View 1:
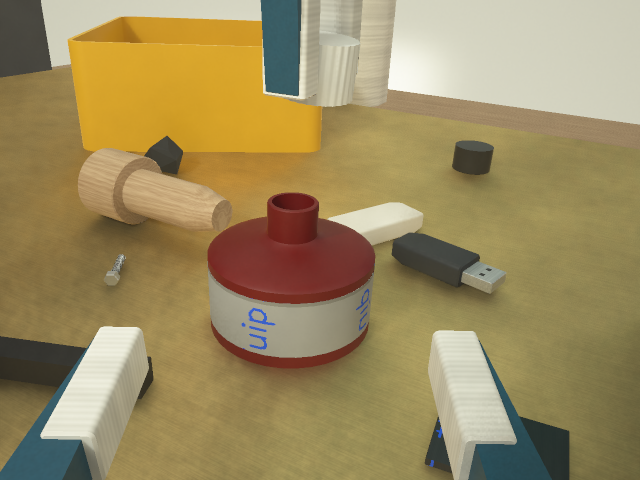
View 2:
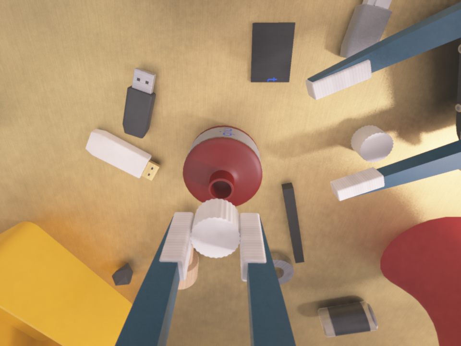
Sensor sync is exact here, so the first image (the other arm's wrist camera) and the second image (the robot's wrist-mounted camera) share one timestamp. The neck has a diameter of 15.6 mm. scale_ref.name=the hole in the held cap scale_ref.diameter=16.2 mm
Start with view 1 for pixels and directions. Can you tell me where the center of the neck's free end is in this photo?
[293, 201]
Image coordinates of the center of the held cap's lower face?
[314, 94]
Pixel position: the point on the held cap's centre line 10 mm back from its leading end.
[318, 57]
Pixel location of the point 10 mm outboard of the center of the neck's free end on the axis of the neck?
[294, 169]
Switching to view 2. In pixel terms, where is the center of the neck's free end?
[220, 190]
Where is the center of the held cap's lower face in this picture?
[217, 217]
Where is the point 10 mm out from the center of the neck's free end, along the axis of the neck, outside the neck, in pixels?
[219, 199]
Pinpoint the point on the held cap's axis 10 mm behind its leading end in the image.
[216, 231]
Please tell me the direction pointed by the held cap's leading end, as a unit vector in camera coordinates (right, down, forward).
[0.00, -0.41, 0.91]
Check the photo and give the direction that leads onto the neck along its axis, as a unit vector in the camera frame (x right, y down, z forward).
[0.03, -0.49, 0.87]
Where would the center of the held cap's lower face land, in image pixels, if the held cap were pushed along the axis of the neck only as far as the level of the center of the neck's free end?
[221, 181]
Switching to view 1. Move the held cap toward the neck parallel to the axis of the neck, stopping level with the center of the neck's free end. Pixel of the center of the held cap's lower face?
[309, 205]
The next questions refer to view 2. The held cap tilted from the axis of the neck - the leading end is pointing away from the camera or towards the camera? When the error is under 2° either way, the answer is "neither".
Away
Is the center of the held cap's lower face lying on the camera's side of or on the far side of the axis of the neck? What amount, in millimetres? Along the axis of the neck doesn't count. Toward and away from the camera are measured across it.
Camera's side, 6 mm
